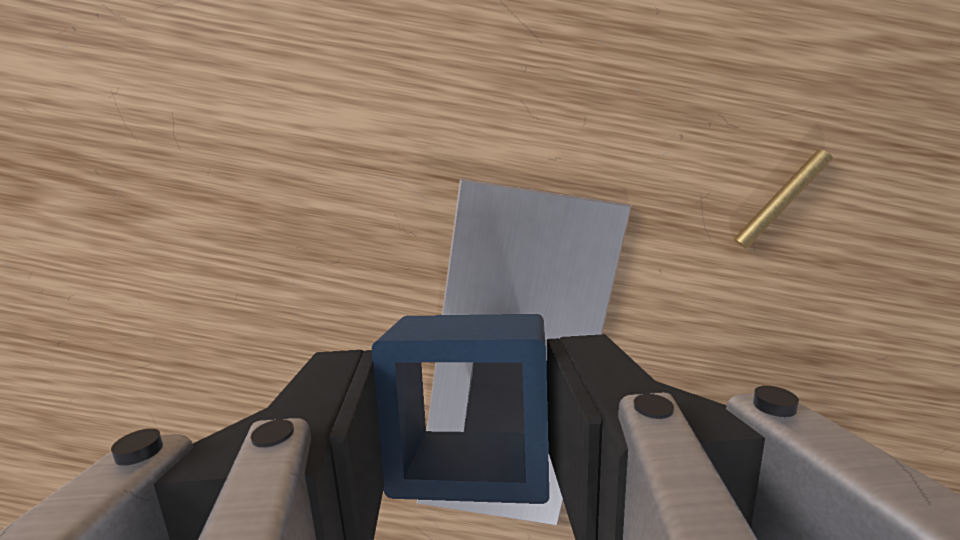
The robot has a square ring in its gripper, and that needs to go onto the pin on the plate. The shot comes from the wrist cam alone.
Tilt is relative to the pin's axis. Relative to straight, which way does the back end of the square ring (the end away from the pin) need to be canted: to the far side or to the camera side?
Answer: Far side

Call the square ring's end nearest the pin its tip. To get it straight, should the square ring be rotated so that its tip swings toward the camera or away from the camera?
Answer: Toward the camera

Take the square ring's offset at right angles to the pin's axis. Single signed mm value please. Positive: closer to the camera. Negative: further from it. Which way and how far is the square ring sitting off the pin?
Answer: 24.2

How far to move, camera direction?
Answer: 24.2 mm away from the camera.

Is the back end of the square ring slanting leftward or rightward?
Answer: It slants leftward.

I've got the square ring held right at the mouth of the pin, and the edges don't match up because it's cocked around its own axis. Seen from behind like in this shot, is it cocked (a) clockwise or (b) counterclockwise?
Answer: b

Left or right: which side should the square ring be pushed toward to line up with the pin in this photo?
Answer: right

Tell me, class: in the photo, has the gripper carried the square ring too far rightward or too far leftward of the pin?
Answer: It has carried it too far leftward.
